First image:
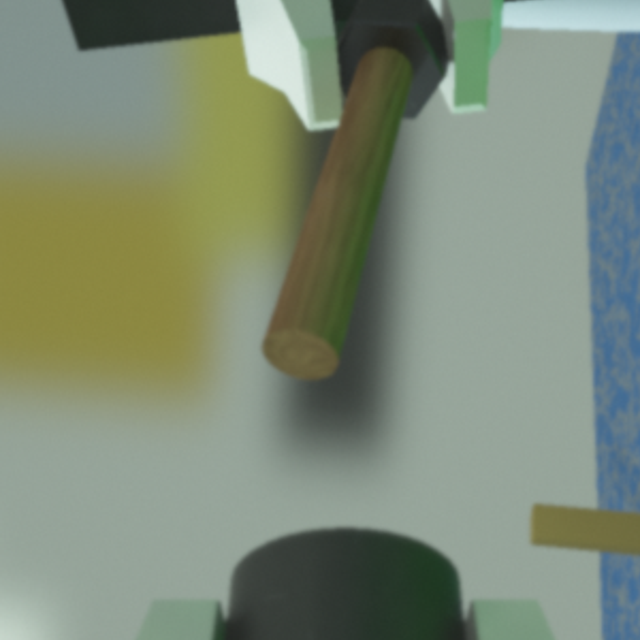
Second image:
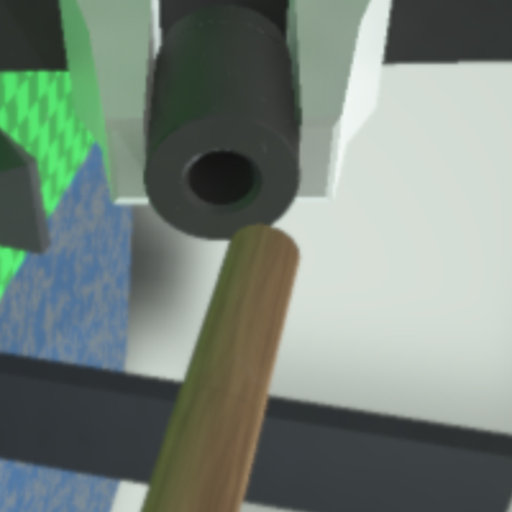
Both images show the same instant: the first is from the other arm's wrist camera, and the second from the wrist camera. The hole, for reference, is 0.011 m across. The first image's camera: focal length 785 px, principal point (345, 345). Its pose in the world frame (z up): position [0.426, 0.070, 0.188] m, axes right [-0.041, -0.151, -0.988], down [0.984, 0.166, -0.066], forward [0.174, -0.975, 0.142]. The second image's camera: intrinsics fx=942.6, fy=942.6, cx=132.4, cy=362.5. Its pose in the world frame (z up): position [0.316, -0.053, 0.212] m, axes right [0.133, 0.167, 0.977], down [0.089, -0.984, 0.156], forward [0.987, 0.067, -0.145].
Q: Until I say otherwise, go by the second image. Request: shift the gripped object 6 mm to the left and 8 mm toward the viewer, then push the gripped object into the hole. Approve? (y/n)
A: No. That move goes the wrong way. Swing the gripped object's back end 11 degrees to the right and 4 degrees away from the viewer, pivoting on its tip. Move the gripped object 6 mm to the left and 8 mm away from the viewer. Then slide it straight in.
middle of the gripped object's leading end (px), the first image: (299, 355)
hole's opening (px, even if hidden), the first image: (345, 583)
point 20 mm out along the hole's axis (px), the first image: (345, 438)
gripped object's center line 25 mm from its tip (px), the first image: (338, 226)
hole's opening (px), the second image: (221, 182)
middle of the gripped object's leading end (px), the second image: (263, 254)
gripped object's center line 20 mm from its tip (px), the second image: (235, 353)
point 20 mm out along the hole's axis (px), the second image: (220, 264)
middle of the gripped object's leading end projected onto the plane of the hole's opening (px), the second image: (259, 139)
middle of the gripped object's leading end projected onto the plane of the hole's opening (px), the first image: (289, 547)
